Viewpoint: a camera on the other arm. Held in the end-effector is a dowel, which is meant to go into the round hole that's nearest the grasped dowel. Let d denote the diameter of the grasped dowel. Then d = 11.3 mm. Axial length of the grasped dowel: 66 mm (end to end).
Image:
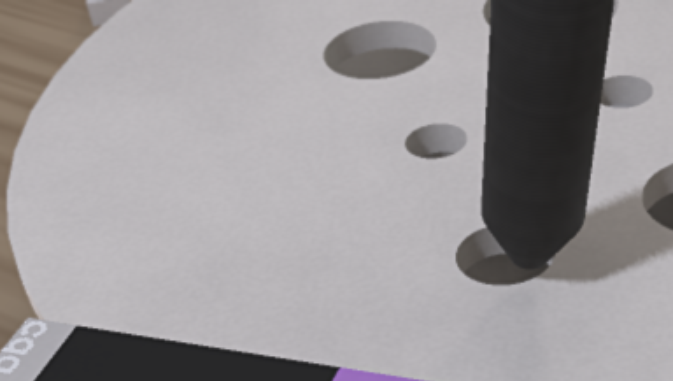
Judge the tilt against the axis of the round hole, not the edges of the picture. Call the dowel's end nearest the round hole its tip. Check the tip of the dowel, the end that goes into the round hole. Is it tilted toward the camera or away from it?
Away from it
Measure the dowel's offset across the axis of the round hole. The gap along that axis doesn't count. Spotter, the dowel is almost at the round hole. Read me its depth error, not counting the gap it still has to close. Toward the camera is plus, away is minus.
+4.4 mm
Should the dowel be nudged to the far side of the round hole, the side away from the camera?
Yes
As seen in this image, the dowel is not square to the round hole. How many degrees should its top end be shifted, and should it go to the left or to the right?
6 degrees, to the left
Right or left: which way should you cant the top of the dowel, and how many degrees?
Left, 6 degrees
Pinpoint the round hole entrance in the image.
[505, 253]
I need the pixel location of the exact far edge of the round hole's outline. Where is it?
[503, 223]
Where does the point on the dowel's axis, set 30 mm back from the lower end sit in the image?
[549, 34]
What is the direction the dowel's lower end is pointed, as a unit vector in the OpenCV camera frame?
[-0.03, 0.60, 0.80]
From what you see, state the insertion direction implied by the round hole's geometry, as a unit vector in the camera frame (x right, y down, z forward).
[0.09, 0.71, 0.70]
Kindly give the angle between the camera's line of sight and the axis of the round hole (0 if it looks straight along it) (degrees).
53°
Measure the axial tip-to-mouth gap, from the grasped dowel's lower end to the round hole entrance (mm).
2.9 mm
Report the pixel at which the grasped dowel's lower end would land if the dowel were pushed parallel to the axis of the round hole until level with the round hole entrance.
[530, 275]
